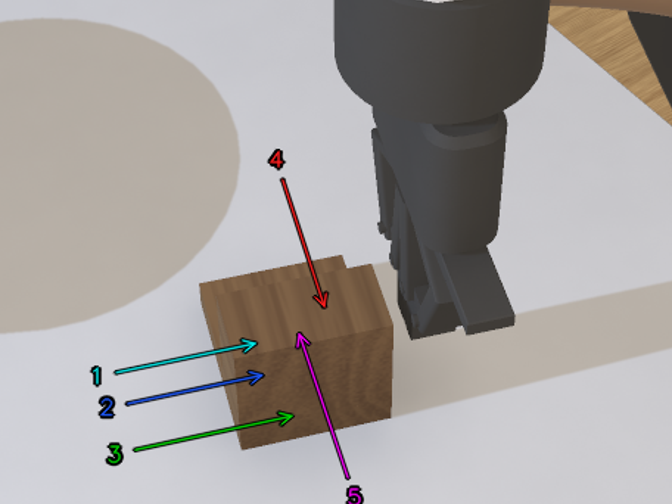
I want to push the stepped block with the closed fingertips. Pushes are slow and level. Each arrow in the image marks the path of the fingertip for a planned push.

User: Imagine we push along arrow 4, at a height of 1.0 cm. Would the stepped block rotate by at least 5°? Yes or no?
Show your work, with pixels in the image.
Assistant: The push goes from (282, 179) to (324, 306).
In the image, it goes mostly down.
The center of mass is at (300, 348). Projected to the push's height, it's at (301, 369).
The push's line passes right of the center of mass.
Pushing down, right of the center of mass, turns it clockwise.
Answer: Yes
